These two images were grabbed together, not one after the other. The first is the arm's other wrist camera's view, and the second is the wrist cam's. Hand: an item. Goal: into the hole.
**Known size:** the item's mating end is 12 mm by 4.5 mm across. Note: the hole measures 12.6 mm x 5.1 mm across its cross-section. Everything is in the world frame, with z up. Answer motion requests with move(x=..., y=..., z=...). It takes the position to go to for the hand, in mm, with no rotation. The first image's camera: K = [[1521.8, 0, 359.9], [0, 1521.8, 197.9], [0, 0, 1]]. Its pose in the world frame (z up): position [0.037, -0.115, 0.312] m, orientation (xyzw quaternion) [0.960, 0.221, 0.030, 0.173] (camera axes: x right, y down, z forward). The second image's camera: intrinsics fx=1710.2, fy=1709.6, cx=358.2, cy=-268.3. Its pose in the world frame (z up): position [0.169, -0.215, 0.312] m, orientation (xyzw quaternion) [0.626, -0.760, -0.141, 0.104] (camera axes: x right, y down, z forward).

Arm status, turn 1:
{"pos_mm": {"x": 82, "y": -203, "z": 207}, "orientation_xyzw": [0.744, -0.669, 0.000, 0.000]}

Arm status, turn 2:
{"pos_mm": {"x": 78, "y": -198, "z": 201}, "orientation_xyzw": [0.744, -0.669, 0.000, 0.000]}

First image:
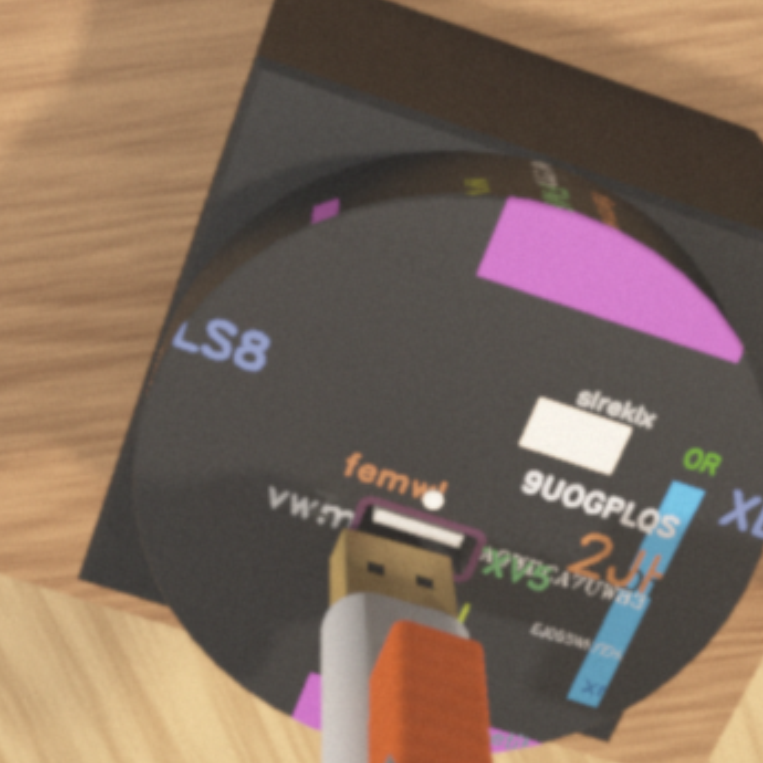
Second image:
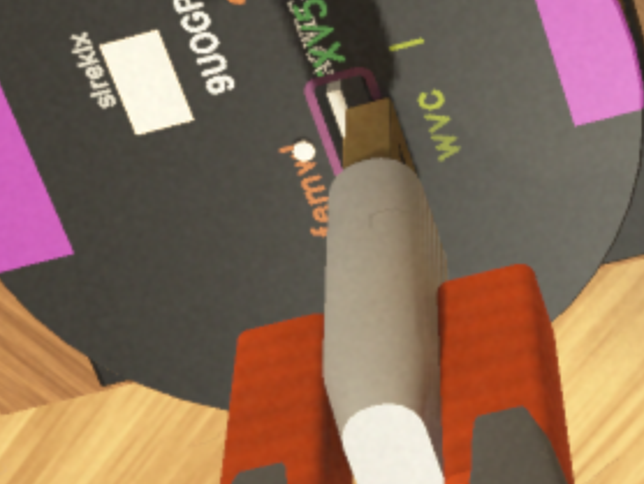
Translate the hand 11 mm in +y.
move(x=78, y=-187, z=201)
